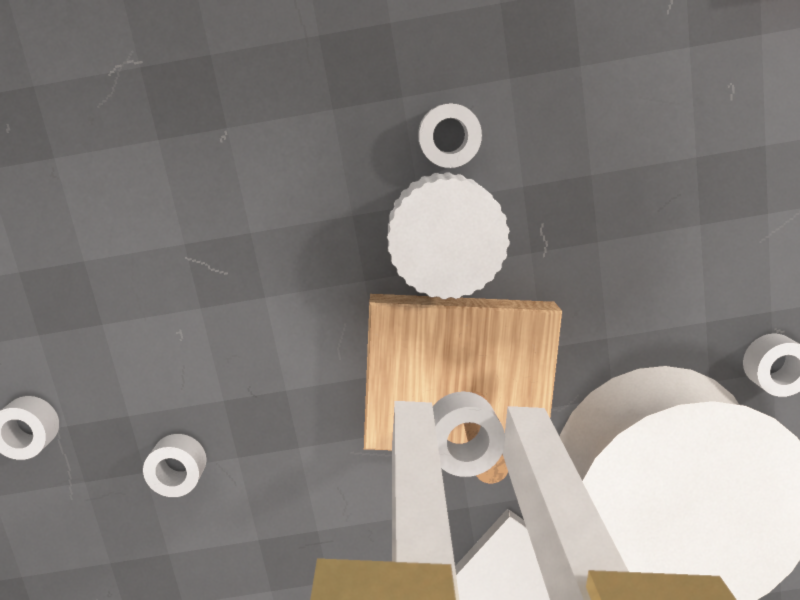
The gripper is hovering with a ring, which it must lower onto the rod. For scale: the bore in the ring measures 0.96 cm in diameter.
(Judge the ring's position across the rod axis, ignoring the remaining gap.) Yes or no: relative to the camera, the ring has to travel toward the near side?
No
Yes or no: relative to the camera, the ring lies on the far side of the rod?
No
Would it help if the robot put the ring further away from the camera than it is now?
Yes
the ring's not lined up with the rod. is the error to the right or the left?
to the left
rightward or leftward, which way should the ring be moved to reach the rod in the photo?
rightward
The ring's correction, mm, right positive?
4.6 mm
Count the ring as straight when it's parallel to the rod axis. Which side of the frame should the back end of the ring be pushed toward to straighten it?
Left
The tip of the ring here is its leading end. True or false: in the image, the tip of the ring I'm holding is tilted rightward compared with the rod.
False
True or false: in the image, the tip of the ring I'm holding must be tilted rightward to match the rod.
True
